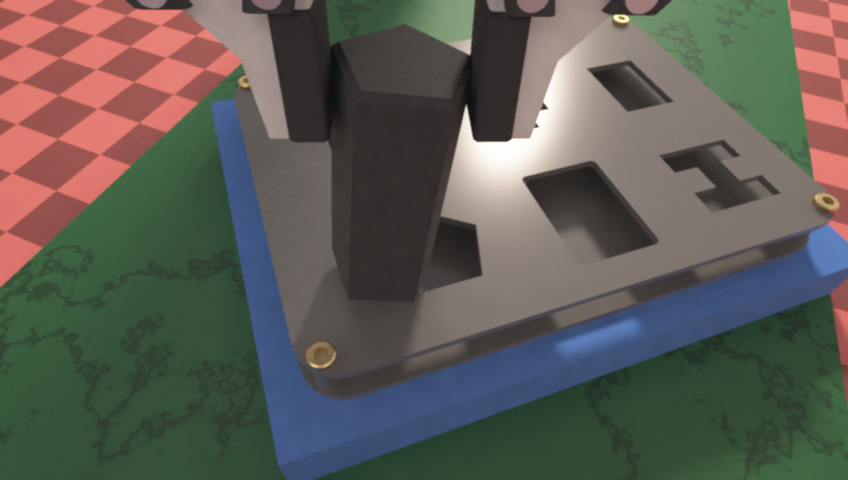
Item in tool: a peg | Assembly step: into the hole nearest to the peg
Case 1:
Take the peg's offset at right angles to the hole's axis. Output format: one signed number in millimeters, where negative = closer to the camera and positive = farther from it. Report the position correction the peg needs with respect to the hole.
7.0
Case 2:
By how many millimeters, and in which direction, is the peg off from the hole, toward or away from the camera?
7.0 mm toward the camera
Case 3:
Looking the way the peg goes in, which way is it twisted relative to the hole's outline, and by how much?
Clockwise, 18°
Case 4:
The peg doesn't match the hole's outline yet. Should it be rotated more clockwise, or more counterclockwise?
It should be rotated more counterclockwise.
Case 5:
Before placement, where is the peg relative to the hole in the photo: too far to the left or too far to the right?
It's too far to the left.
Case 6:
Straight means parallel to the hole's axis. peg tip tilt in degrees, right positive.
-5
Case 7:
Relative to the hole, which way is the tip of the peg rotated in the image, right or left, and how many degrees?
Left, 5 degrees
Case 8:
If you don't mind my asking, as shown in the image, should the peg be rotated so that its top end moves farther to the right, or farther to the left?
Its top end should move 5° farther to the left.
